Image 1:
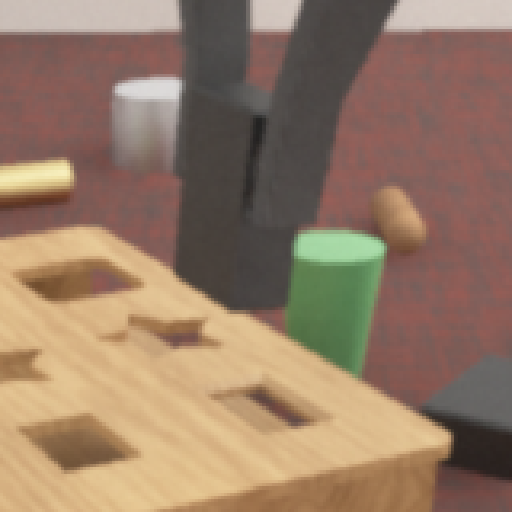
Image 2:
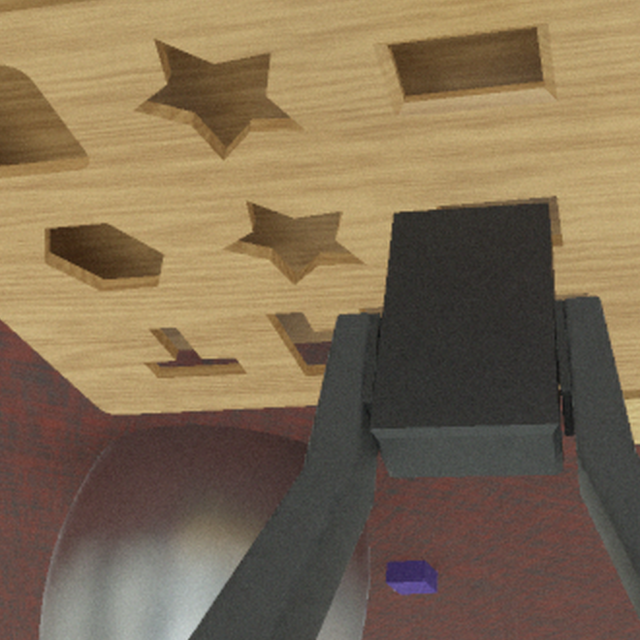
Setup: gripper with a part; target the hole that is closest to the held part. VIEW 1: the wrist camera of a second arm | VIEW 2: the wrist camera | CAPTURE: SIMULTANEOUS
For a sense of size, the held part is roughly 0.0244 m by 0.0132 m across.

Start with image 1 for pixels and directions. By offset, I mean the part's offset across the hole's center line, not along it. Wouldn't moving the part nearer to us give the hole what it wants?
No
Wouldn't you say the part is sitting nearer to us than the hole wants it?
Yes
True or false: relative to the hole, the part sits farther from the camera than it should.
False
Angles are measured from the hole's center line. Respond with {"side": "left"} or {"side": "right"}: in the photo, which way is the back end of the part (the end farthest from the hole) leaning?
{"side": "right"}
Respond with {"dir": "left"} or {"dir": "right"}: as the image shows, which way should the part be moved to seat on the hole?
{"dir": "right"}
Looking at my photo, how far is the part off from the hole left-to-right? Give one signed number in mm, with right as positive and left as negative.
-8.6 mm
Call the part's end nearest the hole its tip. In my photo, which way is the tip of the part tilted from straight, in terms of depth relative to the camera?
Toward the camera
